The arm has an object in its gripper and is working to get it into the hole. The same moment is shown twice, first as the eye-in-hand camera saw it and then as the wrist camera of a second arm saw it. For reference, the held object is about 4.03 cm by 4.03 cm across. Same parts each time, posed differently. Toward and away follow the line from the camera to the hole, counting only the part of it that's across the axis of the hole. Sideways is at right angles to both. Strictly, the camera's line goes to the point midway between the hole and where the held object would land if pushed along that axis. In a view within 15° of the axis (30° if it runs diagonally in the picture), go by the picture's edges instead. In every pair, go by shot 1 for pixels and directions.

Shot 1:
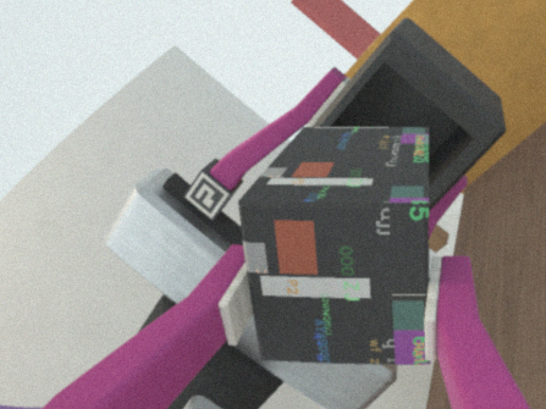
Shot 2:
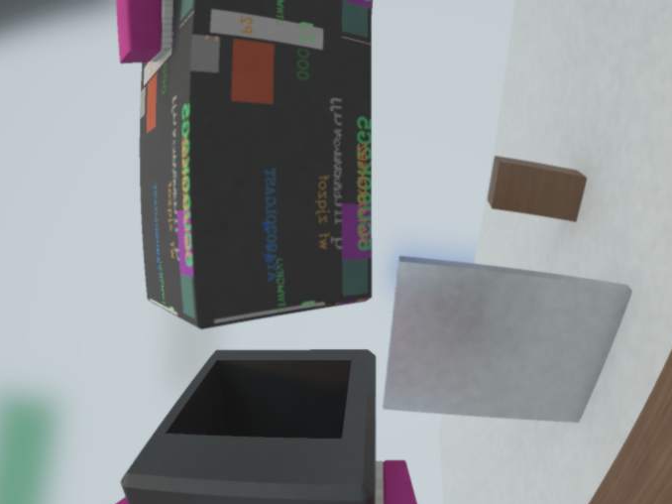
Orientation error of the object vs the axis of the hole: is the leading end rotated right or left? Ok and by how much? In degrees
2° left
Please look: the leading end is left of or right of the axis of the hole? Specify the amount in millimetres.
2 mm left
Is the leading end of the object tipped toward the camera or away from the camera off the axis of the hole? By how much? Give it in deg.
6° away

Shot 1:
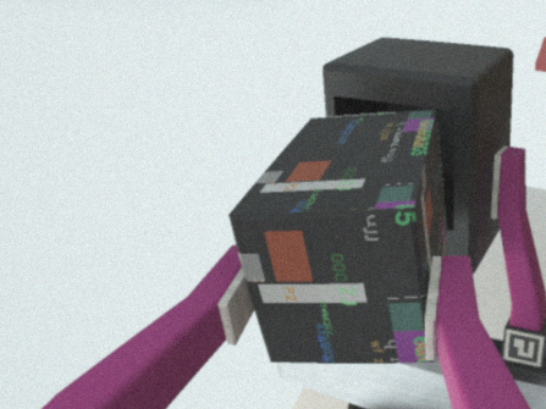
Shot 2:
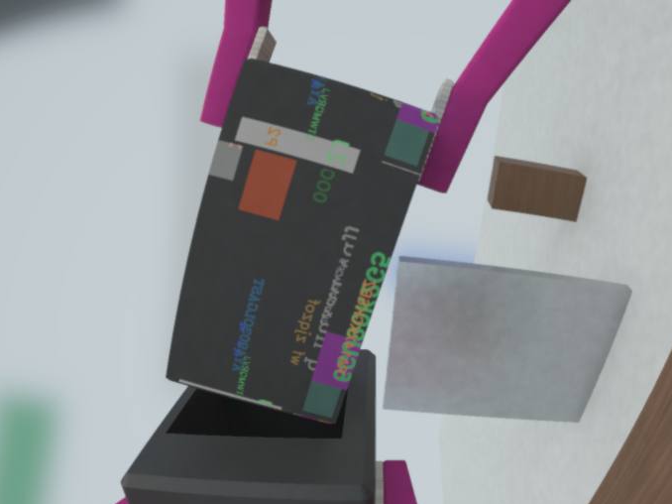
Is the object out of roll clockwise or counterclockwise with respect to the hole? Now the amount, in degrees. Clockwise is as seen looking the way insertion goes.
5° counterclockwise
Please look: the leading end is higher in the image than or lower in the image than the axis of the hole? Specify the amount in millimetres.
1 mm higher
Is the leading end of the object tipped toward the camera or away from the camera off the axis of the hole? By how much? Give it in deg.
16° away

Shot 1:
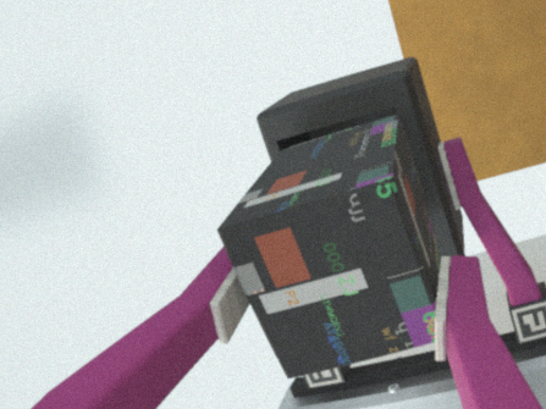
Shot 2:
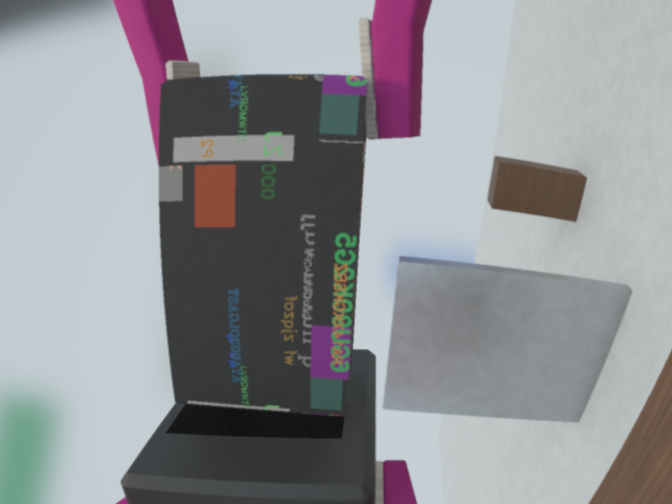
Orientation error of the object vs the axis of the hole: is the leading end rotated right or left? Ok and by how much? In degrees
3° left
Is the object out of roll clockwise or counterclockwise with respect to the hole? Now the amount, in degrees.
1° counterclockwise
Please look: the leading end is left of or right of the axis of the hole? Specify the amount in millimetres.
2 mm right
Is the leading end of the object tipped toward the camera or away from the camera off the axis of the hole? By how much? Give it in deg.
3° away

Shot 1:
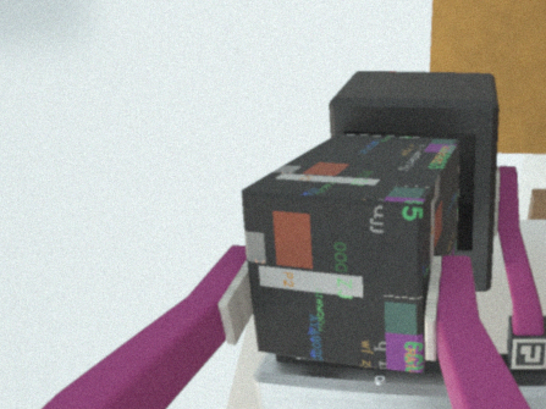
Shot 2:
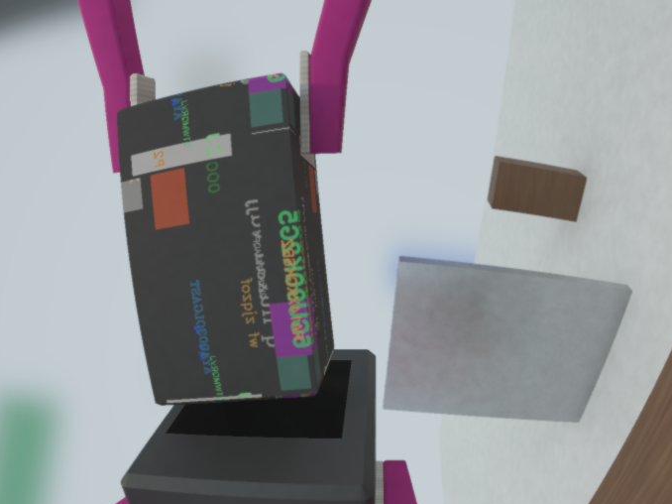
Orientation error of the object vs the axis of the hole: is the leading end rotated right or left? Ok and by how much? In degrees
7° right
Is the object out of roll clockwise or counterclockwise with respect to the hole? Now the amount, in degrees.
0°
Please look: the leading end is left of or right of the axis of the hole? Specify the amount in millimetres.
4 mm left
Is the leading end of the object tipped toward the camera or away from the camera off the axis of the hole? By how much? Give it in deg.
7° away

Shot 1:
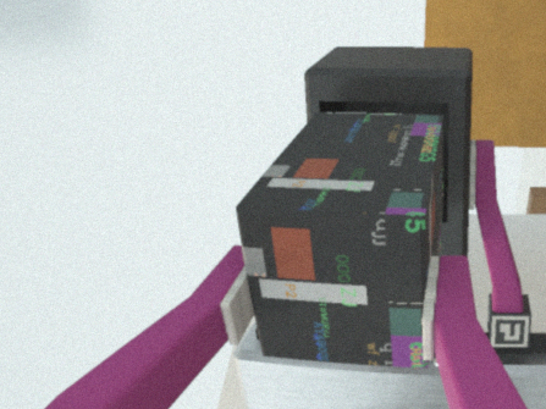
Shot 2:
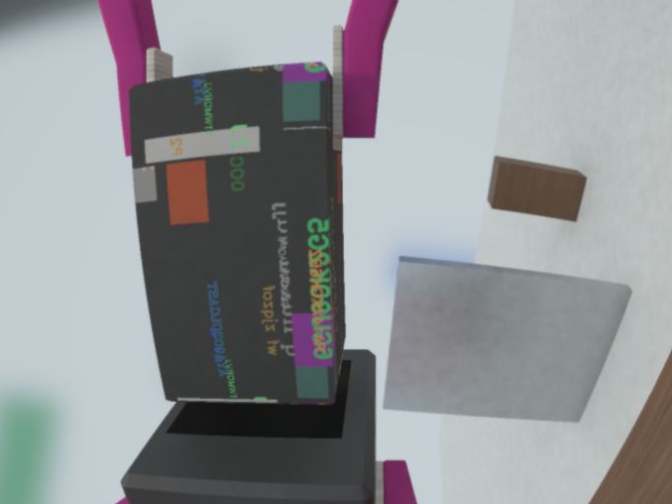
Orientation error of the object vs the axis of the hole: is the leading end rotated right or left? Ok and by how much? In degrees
0°
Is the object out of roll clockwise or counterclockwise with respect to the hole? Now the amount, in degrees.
0°
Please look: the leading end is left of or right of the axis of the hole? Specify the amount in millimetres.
0 mm
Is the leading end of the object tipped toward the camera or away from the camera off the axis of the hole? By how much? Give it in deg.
0°

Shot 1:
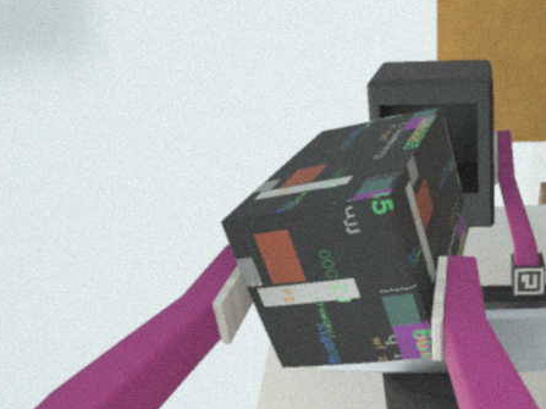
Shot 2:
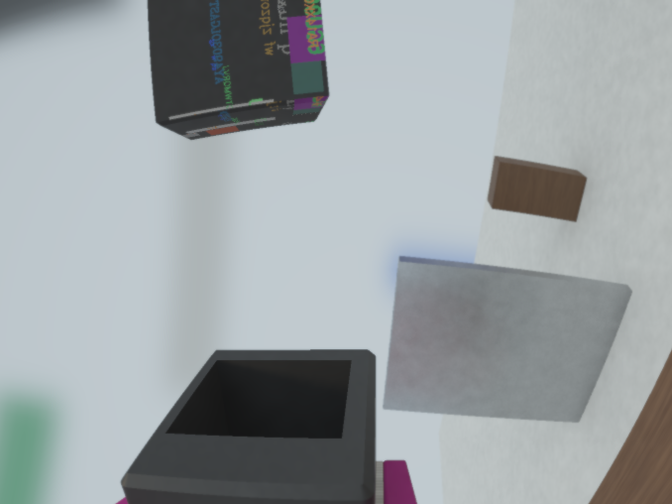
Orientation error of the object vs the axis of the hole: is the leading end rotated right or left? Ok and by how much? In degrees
5° right
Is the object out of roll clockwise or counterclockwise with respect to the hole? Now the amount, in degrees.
11° counterclockwise
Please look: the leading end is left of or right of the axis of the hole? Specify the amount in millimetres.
10 mm left
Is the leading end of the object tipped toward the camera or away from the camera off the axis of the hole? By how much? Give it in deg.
0°
